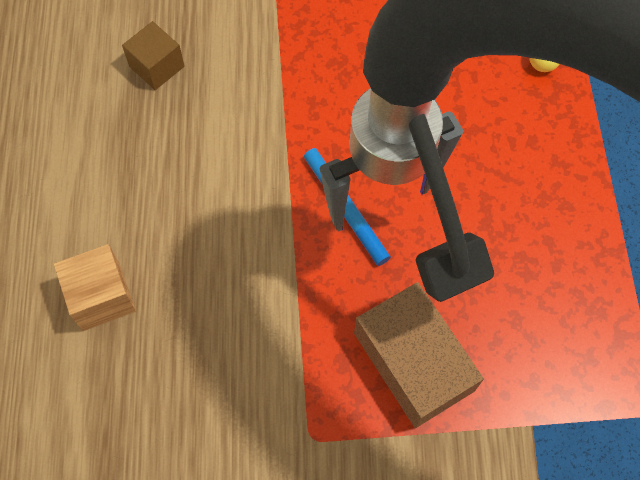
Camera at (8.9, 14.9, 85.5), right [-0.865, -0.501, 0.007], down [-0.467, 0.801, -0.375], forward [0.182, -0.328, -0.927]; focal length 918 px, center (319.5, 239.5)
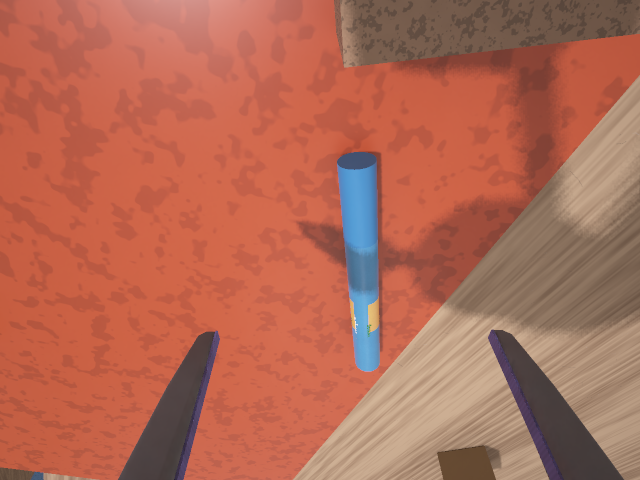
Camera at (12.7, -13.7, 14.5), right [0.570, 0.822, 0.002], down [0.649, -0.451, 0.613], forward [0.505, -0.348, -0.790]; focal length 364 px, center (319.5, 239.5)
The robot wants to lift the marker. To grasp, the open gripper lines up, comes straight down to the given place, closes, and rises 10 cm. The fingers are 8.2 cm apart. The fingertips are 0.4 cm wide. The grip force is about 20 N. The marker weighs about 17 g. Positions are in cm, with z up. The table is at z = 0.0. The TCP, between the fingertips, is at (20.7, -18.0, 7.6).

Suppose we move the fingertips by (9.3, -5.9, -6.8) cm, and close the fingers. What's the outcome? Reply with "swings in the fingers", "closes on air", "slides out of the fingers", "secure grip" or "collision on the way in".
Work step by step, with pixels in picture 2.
Open fingertips: (279, 356) and (408, 355)
Their height above the table: 0.8 cm
Way in: clear.
The fingers overlap it by 0.8 cm from their tips.
Width at the pads: 1.5 cm
Once gripped, the pads press on it head-on.
Weight: about 17 g
Center of mass: (363, 282), 6.6 cm horizontally from the middle of where it's gripped
The pads can hold that.
Answer: secure grip
